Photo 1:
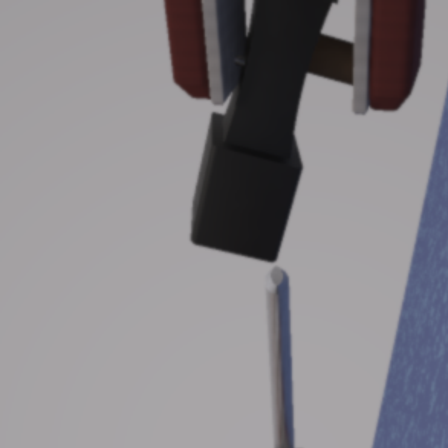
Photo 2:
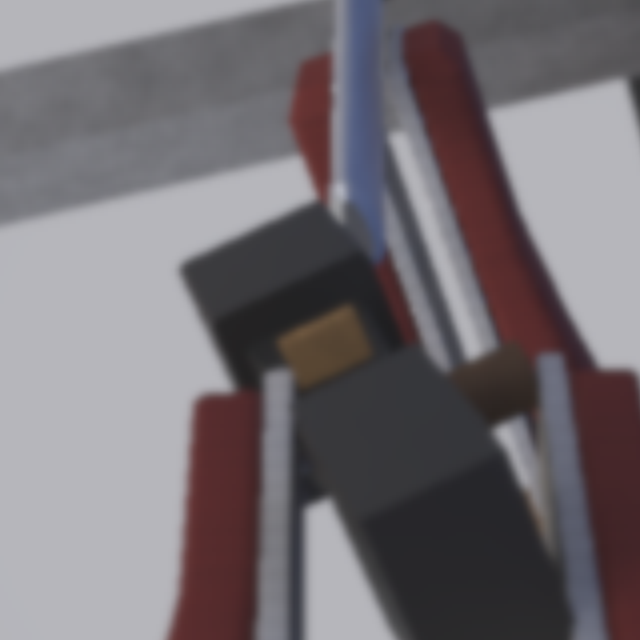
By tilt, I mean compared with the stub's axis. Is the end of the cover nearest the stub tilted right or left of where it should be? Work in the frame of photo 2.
left
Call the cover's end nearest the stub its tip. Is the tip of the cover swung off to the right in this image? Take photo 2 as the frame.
No.
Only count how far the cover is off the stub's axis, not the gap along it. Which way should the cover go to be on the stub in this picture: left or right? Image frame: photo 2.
right
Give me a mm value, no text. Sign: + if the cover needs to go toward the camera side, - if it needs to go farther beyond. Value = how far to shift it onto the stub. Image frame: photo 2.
3.0
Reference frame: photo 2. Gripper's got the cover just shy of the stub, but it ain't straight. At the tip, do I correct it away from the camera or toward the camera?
Toward
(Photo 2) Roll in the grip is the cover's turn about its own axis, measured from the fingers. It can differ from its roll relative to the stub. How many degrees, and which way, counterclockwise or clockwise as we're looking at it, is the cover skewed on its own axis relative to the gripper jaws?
18 degrees counterclockwise
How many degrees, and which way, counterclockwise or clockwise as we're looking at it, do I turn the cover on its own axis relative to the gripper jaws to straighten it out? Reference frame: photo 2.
18 degrees clockwise
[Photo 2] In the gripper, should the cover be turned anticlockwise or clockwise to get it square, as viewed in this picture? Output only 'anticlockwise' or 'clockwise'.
clockwise
